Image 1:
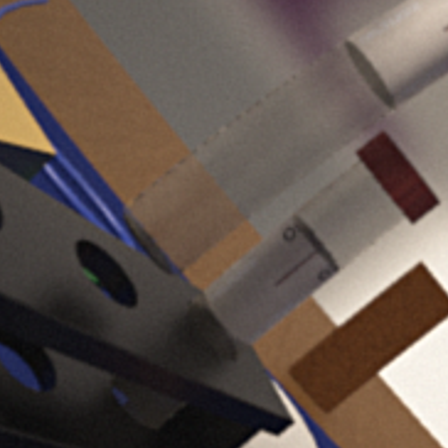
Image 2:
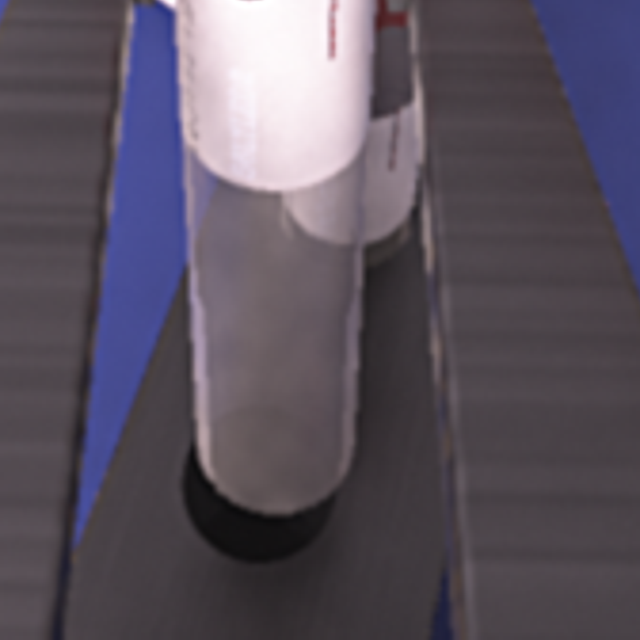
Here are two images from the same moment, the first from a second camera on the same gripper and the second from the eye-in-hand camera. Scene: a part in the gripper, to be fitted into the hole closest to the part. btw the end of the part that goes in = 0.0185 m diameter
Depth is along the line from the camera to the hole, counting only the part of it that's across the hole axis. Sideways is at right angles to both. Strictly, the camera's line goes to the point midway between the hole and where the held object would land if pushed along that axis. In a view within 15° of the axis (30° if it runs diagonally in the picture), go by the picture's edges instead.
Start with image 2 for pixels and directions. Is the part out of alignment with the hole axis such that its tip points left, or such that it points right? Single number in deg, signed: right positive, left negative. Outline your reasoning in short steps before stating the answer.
Tip at (276, 442)
50 mm back along its center line: (275, 166)
If it were straight, that would be at (281, 219)
The difference has a component of 6.1 px left
At about 9.92 px/mm, that's 6.1 / 9.92 = 0.6 mm
Its back end leans asin(0.6 / 50) = 1° that way, so its tip points right
Answer: 1
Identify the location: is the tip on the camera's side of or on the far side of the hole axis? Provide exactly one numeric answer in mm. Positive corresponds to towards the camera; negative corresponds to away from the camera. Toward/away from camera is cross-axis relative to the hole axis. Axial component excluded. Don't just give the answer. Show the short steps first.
Image 2: tip at (276, 442), hole at (259, 481)
Image 1: tip at (148, 244), hole at (107, 273)
Let g be the gap along the axis, d the offset away from image 2's camera, and s the offset to the right in image 2
s ≈ 2.0 mm
In image 2 it looks 4.3 mm out along the axis: 0.39 g + 0.92 d - 0.01 s = 4.3
In image 1 it looks 10.4 mm out along the axis: 0.94 g + 0.31 d - 0.18 s = 10.4
Solving: g = 11.5 mm, d = -0.2 mm
Answer: 0.2
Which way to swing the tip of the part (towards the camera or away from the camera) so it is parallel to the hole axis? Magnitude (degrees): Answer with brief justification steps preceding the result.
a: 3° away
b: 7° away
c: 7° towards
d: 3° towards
Tip at (276, 442)
50 mm back along its center line: (275, 166)
If it were straight, that would be at (281, 219)
The difference has a component of 55.2 px away from the camera
At about 8.83 px/mm, that's 55.2 / 8.83 = 6.3 mm
Its back end leans asin(6.3 / 50) = 7° that way, so its tip points towards the camera
Answer: b
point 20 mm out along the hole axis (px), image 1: (172, 210)
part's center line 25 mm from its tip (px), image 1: (241, 168)
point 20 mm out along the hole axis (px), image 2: (259, 408)
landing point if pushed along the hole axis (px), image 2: (275, 483)
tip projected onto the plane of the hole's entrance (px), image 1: (110, 280)
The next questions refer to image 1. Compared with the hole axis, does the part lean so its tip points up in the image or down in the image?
up
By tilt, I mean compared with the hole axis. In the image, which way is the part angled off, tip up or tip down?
Tip up
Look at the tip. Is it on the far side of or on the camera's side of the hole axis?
camera's side
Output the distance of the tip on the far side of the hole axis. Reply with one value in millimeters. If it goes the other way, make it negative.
-1.1
